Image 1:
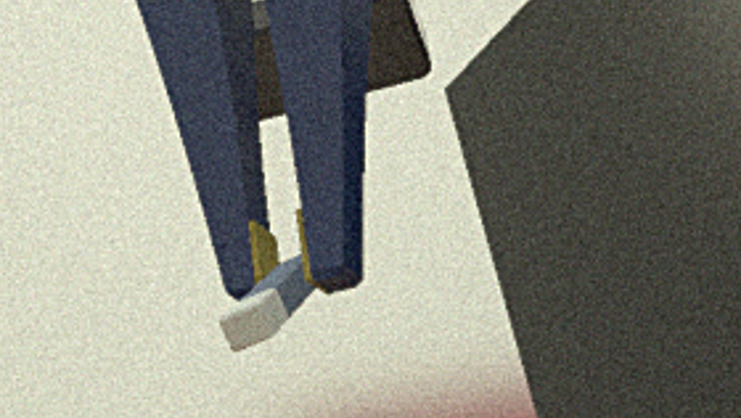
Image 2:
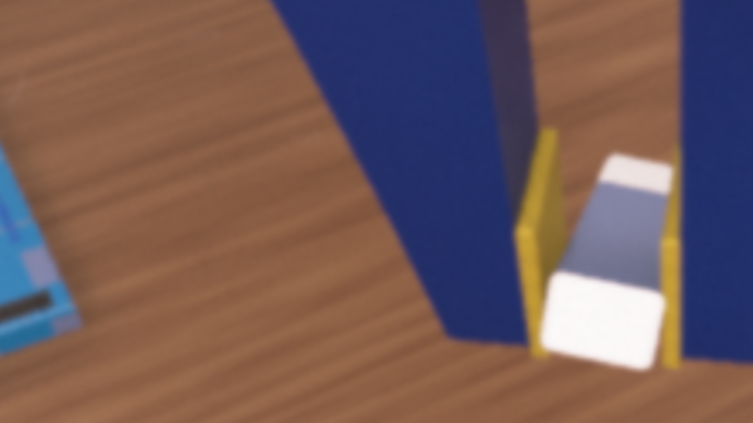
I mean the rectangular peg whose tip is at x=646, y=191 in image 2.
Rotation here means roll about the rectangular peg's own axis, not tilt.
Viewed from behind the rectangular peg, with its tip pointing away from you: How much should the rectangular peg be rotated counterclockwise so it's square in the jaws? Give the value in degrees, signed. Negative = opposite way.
8

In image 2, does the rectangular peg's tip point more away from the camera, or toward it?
away

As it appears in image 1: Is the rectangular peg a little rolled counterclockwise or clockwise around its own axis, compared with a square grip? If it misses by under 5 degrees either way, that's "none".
counterclockwise

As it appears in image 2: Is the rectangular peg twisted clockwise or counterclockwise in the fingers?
clockwise

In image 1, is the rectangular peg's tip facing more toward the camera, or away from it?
toward

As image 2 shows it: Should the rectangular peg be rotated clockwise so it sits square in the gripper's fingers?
no
